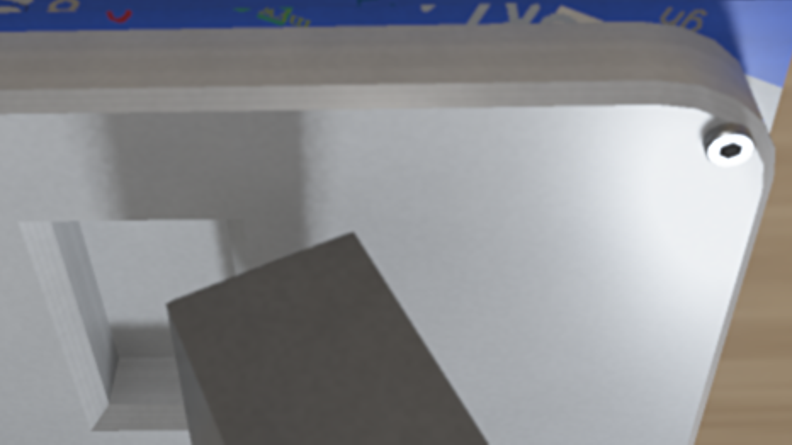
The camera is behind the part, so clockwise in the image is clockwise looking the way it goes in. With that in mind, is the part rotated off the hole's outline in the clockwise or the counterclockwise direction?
It's rotated off in the clockwise direction.
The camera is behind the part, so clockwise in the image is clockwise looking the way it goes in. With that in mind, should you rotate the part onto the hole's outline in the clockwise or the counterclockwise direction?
Rotate it in the counterclockwise direction.
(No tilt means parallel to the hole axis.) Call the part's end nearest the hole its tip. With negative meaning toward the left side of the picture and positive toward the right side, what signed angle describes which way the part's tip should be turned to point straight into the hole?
+26°
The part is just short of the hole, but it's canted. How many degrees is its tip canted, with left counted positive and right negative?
+26°
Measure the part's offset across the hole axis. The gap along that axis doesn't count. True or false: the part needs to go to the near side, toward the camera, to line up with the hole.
False
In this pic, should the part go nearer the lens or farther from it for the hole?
Farther
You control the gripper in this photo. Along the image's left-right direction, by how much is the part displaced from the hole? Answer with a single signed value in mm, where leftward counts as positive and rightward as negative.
-10.6 mm
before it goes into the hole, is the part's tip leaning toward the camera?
no
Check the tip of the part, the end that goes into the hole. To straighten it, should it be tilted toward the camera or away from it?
Toward the camera
